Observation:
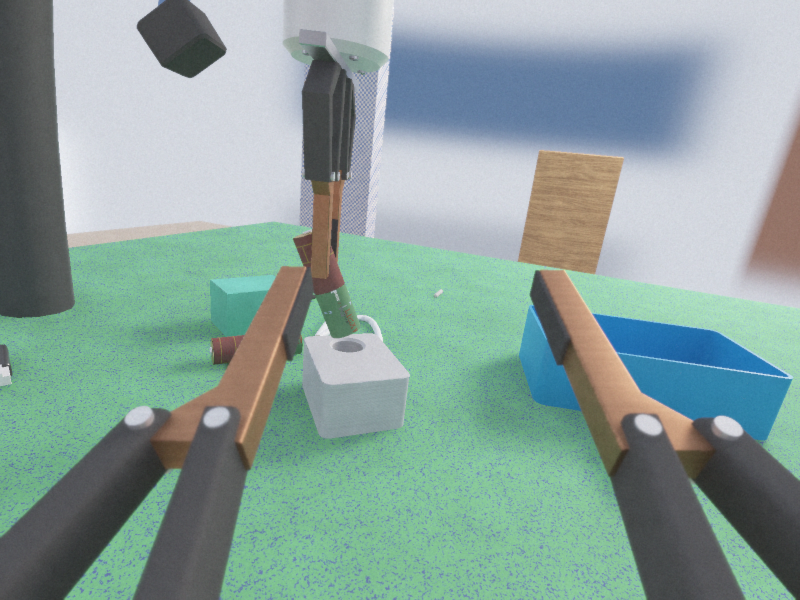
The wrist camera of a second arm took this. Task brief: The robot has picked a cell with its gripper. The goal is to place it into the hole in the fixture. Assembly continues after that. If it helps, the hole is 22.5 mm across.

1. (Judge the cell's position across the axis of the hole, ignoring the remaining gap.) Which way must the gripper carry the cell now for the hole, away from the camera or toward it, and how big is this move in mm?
Away from the camera, 16.4 mm.
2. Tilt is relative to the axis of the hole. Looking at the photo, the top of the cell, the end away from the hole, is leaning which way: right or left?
left
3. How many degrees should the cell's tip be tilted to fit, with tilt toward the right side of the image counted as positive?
-23°
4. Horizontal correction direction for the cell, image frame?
right
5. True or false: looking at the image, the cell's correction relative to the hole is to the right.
True
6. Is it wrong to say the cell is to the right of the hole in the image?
Yes
